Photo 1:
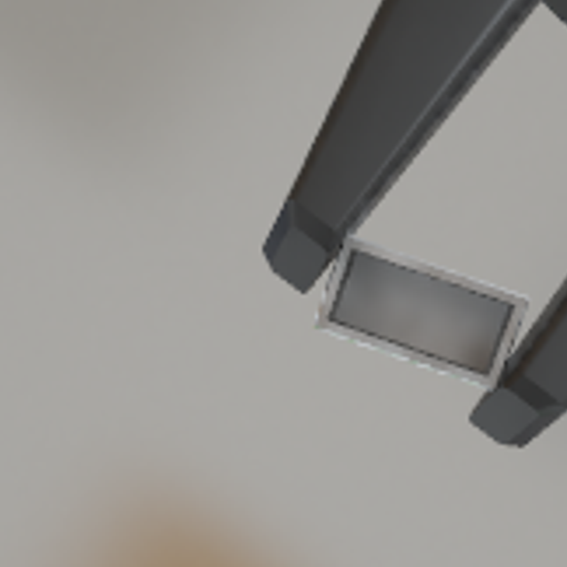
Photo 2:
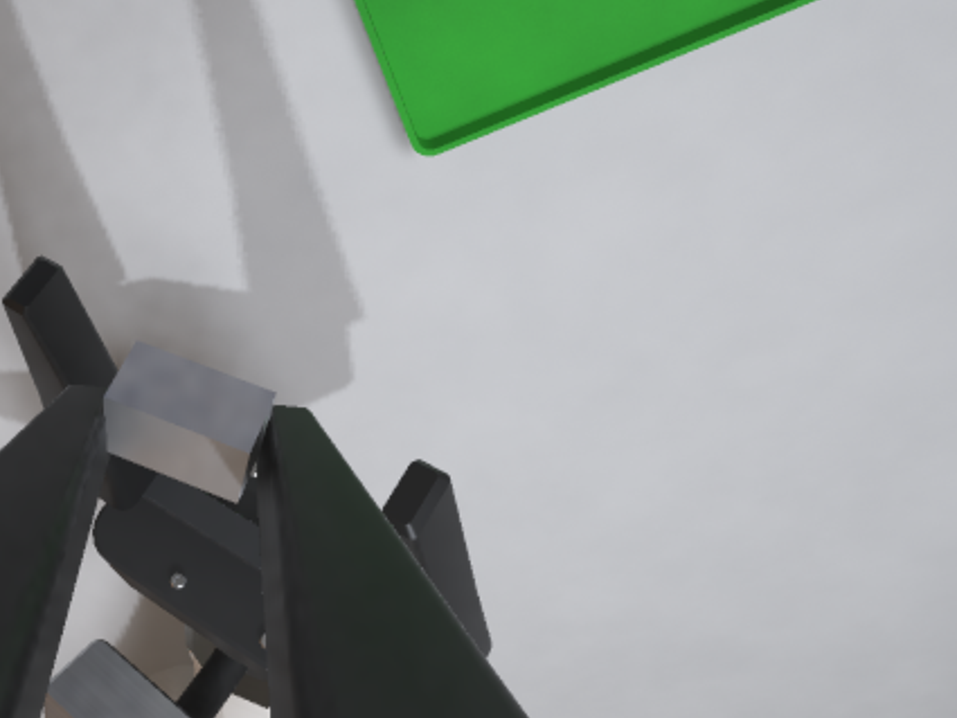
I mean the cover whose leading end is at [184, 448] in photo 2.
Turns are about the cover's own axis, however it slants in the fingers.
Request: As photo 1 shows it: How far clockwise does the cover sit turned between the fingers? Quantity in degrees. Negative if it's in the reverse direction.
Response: -17.8
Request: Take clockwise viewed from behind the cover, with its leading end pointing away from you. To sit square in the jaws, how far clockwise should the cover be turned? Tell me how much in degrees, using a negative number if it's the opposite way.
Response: -17.8
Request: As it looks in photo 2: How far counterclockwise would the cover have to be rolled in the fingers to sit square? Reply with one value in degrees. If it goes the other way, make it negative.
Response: 17.8
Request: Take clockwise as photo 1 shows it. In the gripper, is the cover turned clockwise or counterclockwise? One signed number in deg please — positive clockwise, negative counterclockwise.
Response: -17.8
